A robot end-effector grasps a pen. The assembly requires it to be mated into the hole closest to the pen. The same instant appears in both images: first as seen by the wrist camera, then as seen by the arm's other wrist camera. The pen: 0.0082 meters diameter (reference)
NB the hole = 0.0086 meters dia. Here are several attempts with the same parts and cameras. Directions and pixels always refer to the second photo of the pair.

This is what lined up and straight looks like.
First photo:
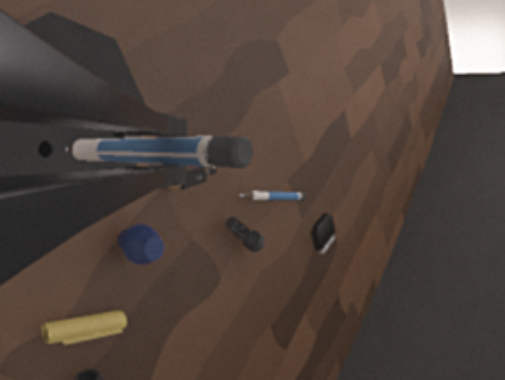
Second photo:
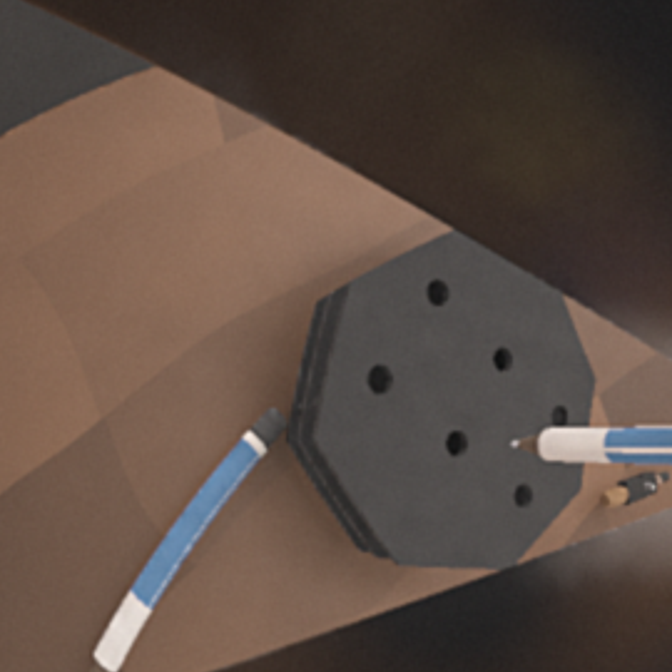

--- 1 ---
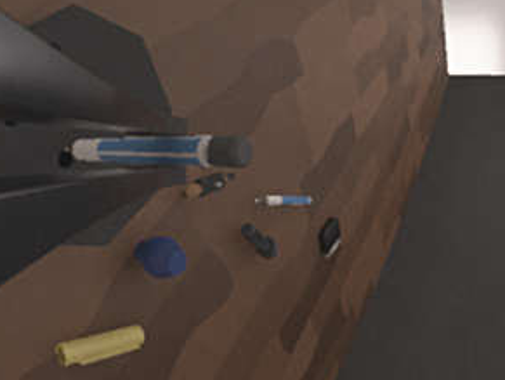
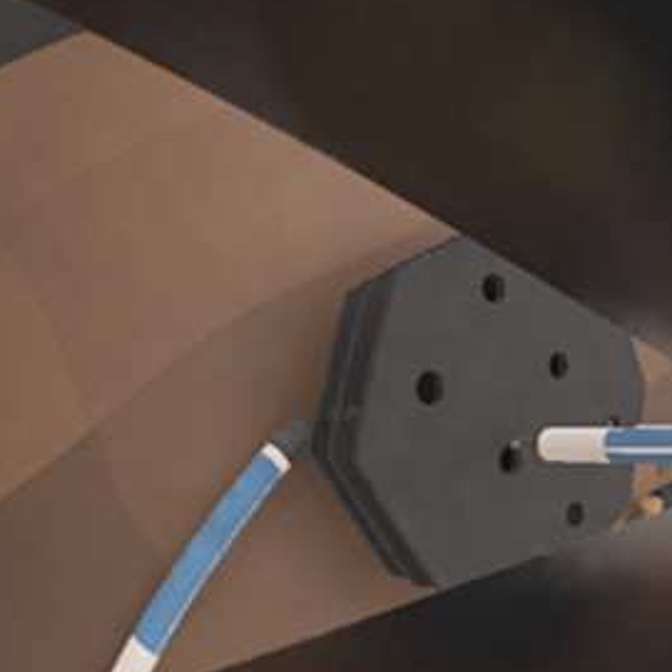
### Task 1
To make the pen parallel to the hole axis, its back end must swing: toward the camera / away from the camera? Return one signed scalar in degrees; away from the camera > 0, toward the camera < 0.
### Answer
+3
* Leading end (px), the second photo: [511, 444]
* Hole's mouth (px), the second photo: [510, 460]

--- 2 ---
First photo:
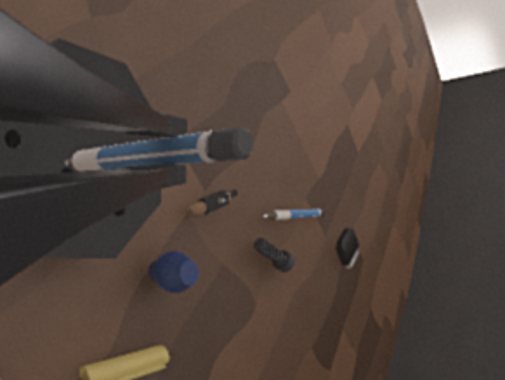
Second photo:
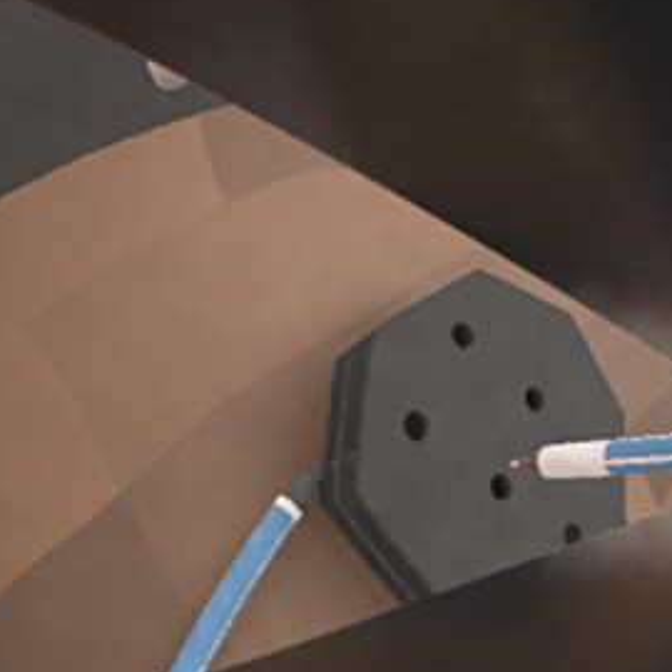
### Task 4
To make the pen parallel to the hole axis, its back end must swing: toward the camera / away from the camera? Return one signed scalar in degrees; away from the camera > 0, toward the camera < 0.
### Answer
+1
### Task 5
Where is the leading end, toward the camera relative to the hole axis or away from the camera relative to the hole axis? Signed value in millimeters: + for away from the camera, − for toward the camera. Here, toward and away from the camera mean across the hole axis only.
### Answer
-6
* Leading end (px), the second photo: [511, 465]
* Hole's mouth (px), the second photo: [501, 487]

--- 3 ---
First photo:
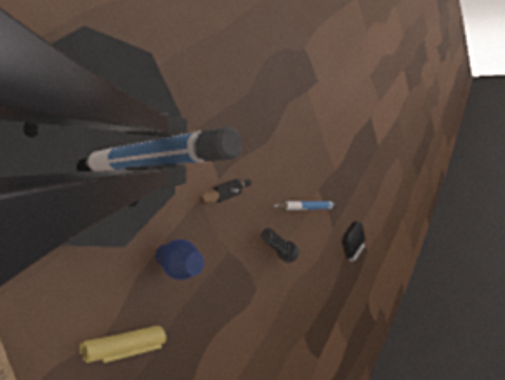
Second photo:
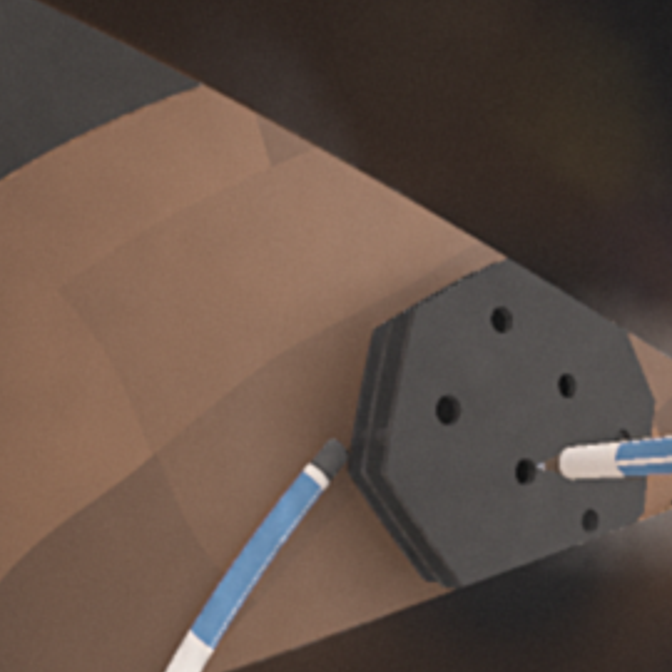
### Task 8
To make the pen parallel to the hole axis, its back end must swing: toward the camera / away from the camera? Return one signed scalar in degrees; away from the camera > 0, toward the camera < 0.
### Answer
+5
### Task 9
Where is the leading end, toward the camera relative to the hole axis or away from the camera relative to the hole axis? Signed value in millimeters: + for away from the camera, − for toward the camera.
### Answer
-4
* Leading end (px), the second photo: [539, 466]
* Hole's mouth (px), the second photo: [525, 472]
